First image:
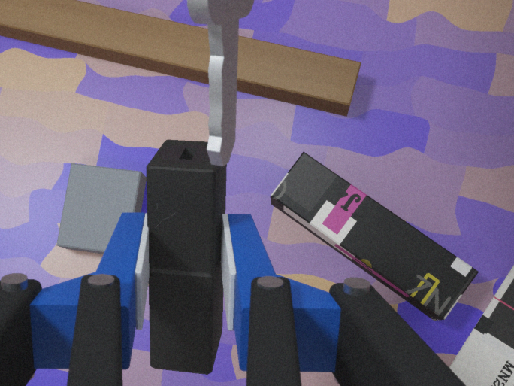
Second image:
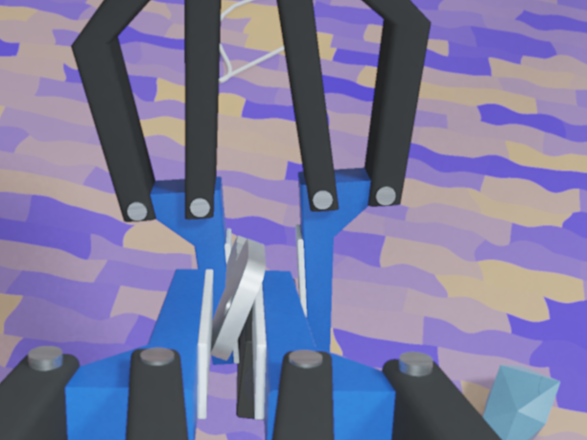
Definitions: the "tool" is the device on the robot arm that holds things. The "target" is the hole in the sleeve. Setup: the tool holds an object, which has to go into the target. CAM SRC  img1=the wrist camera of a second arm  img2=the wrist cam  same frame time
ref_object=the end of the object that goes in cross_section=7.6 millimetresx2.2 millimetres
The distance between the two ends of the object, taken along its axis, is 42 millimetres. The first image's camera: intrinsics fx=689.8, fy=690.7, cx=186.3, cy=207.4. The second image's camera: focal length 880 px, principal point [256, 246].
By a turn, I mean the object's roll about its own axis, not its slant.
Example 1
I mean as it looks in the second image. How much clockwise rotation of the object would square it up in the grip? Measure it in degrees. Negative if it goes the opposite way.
-20
